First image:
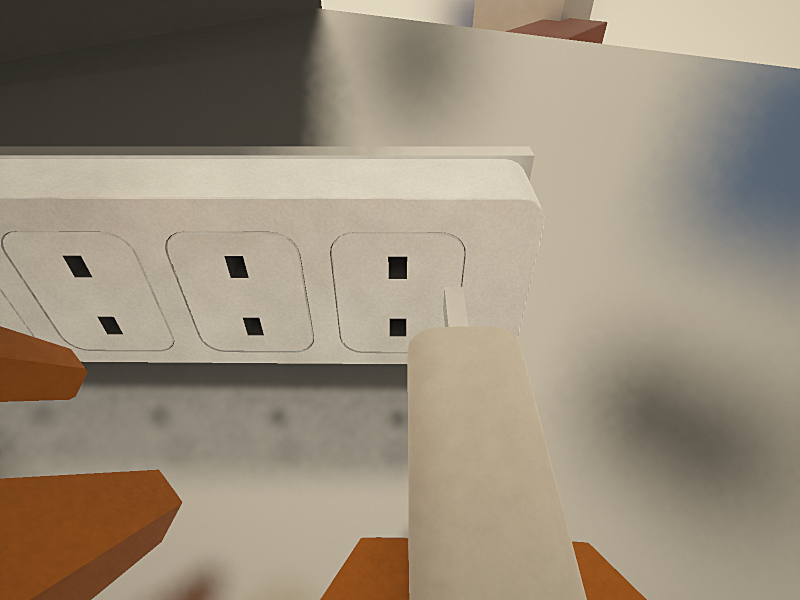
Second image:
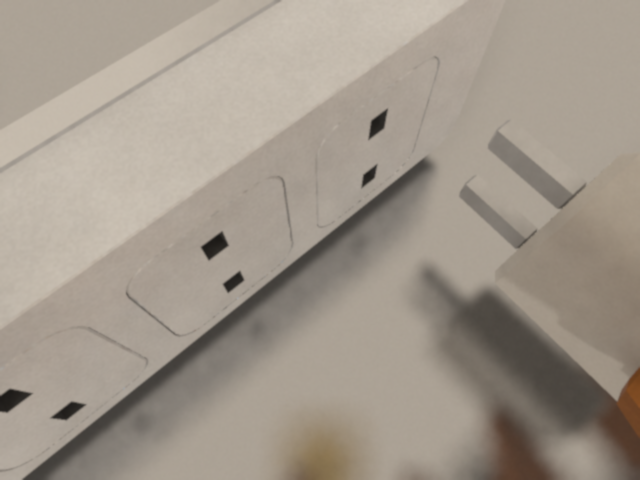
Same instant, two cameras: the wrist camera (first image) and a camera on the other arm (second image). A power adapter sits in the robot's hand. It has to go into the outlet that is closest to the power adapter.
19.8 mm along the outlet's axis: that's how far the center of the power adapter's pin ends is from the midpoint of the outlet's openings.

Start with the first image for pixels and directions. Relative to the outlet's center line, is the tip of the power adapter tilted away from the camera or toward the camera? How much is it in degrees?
toward, 2°
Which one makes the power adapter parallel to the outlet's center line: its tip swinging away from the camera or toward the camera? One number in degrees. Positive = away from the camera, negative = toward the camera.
2
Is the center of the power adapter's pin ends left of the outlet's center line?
no
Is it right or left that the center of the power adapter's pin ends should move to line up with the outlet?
left
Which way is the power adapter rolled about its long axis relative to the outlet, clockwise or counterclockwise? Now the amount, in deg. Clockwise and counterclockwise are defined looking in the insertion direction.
counterclockwise, 1°
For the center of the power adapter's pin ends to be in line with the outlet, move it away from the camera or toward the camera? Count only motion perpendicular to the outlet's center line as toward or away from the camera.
away
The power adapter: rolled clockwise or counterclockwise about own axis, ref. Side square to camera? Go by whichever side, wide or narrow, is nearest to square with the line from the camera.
clockwise
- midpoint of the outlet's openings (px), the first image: (397, 299)
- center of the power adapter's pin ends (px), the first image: (449, 330)
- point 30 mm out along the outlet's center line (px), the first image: (396, 381)
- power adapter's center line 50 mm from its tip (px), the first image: (473, 556)
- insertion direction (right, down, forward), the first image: [0.02, -0.64, 0.77]
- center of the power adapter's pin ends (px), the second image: (480, 161)
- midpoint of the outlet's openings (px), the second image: (373, 152)
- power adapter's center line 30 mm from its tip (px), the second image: (591, 258)
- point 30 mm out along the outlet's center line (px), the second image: (467, 240)
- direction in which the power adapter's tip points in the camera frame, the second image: [-0.66, -0.70, 0.28]
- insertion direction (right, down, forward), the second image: [-0.66, -0.69, 0.31]
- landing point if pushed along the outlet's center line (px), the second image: (415, 105)
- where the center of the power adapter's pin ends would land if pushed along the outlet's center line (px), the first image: (444, 280)
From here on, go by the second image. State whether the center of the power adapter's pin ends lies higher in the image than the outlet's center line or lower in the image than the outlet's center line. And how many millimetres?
higher, 14.4 mm
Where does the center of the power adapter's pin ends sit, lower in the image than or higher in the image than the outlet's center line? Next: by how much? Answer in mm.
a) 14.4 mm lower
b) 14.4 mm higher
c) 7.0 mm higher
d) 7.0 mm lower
b
